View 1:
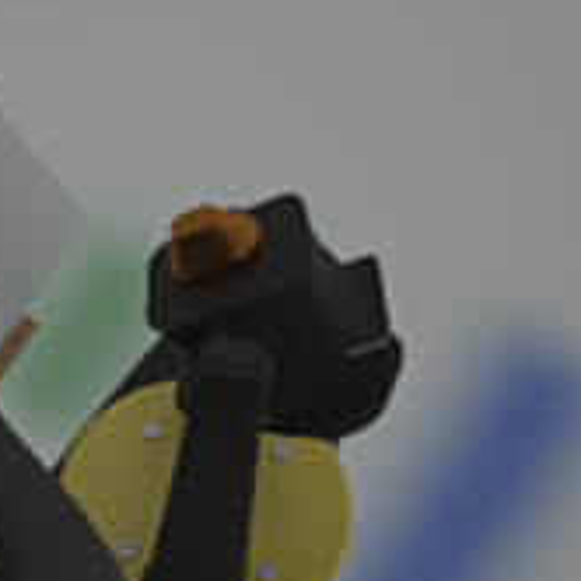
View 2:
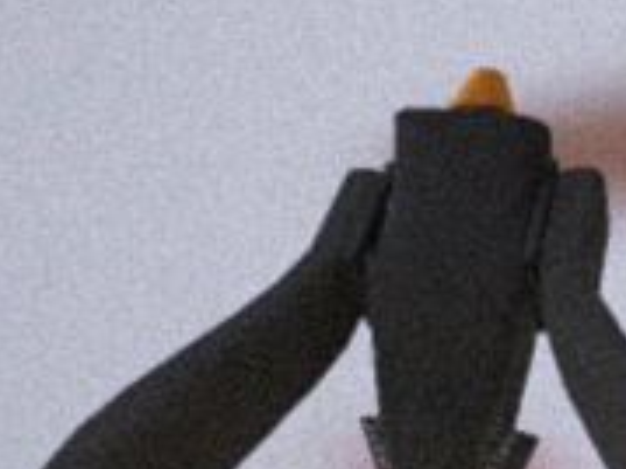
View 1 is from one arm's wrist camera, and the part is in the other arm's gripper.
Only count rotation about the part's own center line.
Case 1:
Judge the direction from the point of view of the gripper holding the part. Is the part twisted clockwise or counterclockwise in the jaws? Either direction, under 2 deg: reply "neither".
Clockwise

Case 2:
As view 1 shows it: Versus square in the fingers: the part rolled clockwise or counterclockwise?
Counterclockwise
